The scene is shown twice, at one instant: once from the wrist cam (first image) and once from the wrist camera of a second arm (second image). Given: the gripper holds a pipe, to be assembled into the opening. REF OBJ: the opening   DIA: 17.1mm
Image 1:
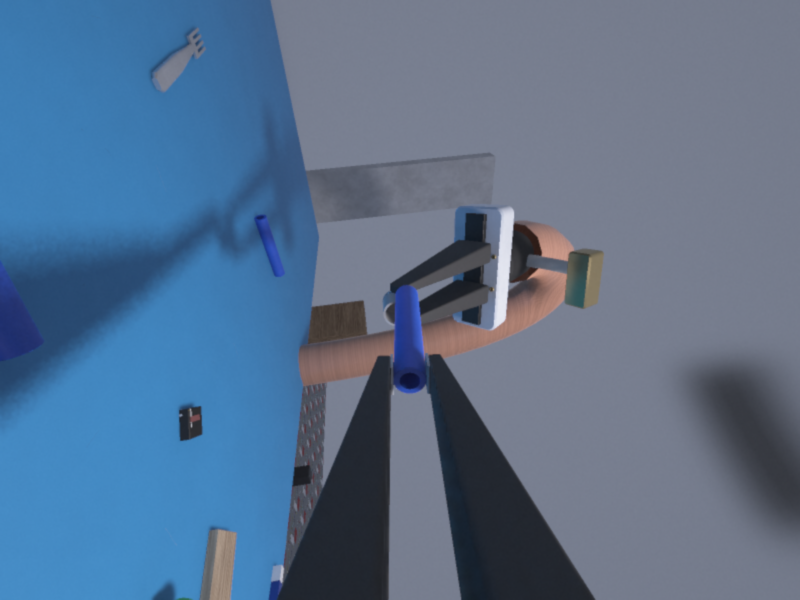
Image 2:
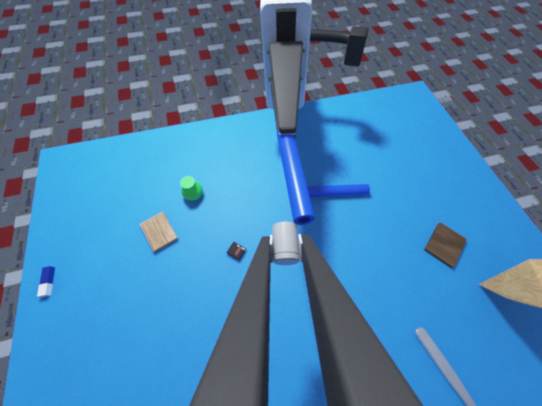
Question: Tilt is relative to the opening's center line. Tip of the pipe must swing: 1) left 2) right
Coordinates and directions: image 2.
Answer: 1

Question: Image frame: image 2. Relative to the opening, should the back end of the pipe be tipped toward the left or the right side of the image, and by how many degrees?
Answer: Toward the right side, 6.4 degrees

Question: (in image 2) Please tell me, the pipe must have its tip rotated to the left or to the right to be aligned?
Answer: To the left.

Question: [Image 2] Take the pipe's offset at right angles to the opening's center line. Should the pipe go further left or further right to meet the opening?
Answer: left

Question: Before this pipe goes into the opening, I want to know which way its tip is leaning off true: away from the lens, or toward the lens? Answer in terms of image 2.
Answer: Toward the lens

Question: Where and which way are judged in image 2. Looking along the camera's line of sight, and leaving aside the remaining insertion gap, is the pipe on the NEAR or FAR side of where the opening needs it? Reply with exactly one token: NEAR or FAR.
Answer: NEAR
